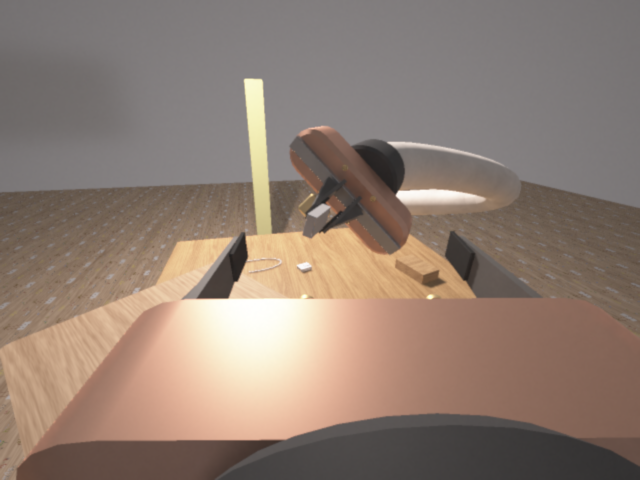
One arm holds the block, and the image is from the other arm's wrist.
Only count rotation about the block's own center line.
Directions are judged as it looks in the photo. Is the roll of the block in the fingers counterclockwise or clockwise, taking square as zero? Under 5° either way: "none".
Counterclockwise

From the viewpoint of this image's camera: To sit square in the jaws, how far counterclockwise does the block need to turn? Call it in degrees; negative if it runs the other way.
-28.4

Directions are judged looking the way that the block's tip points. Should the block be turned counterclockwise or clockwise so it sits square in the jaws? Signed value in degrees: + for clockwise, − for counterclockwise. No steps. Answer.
-28.4

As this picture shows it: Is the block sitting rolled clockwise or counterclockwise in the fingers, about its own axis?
Counterclockwise

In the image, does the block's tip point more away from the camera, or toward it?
Toward
